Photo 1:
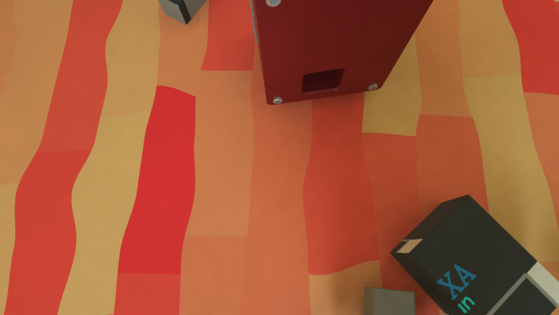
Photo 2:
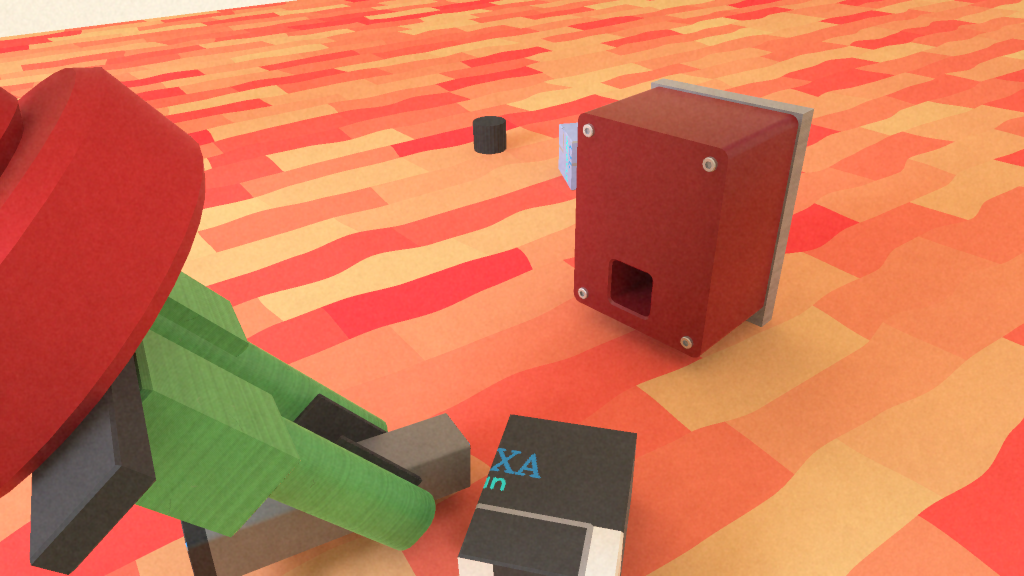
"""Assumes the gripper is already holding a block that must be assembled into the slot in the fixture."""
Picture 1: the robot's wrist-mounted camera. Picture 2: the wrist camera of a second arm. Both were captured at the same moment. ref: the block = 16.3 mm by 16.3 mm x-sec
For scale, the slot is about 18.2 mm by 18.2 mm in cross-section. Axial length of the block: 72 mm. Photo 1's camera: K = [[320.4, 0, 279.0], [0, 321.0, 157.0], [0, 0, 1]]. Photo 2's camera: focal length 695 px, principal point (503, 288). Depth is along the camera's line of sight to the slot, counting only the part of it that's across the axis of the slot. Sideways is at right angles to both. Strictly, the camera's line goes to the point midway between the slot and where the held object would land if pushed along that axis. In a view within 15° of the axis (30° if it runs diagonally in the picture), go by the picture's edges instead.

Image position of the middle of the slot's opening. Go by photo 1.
(322, 82)

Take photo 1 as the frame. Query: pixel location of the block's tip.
(387, 289)

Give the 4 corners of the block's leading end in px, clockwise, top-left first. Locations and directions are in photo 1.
(363, 286), (401, 290), (415, 292), (372, 287)

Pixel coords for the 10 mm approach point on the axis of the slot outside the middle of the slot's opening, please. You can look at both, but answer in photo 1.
(326, 102)

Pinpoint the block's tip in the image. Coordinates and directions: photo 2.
(458, 449)

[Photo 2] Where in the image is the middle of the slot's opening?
(629, 289)

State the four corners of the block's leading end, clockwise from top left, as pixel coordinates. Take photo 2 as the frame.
(445, 410), (471, 444), (471, 488), (446, 453)

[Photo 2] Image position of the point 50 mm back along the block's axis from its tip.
(281, 512)

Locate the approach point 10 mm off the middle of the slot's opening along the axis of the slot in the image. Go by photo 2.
(612, 299)

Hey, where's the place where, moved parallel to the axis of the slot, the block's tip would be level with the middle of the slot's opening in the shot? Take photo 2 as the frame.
(651, 319)

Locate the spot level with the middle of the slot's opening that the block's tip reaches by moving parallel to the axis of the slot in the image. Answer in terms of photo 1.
(342, 88)

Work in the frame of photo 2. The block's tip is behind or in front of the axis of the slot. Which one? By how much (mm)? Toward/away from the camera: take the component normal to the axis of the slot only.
In front, 0.7 mm

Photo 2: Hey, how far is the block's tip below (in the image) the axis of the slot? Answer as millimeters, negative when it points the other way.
13.6

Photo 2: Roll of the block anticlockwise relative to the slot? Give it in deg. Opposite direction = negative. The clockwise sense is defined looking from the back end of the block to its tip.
0

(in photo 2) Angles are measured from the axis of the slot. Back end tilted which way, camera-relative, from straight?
Away from the camera.

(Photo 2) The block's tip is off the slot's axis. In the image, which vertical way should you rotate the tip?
Up

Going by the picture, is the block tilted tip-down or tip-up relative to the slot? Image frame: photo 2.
tip-down

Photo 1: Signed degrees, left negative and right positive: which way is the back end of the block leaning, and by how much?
-12°

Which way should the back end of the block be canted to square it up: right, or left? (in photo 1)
It should be canted right.

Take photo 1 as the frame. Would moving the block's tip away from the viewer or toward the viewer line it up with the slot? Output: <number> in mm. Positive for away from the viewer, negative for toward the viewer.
-10.8

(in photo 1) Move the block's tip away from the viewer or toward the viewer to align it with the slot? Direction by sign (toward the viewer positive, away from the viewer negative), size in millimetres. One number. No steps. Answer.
10.8
